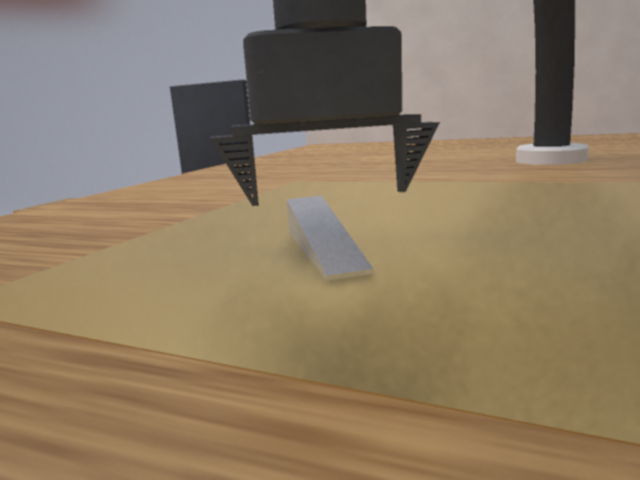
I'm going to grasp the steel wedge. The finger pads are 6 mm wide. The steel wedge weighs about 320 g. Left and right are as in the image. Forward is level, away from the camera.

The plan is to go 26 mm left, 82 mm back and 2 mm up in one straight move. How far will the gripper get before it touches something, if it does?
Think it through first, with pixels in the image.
Path of the gripper's tip: (330, 198) to (281, 227)
Height above the table: 29 mm to 31 mm
Nothing is in the way.
Answer: All the way
